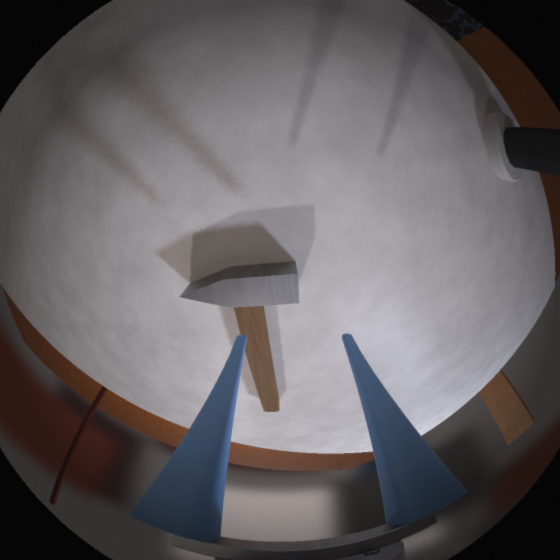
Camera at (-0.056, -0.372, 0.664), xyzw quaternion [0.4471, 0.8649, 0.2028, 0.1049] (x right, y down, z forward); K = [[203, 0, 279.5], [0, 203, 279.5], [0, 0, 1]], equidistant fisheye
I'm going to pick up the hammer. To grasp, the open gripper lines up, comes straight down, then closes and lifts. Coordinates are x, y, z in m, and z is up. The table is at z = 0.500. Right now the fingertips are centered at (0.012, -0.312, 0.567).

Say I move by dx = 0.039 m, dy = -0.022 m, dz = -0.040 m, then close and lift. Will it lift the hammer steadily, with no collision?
No

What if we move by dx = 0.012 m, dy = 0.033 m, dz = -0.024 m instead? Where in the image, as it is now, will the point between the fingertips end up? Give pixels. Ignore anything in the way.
(315, 343)

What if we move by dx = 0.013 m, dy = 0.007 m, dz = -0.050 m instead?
(289, 312)

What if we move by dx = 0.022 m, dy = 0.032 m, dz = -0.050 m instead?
(304, 329)

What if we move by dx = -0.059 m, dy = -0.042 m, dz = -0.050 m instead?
(294, 211)

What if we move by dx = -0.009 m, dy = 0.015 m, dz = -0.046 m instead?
(313, 301)

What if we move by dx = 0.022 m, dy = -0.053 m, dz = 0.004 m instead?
(206, 324)
